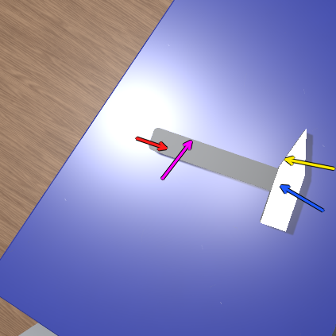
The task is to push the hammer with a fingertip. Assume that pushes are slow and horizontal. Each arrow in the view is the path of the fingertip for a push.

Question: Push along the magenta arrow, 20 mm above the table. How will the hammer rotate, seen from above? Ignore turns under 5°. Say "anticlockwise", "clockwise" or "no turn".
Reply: clockwise
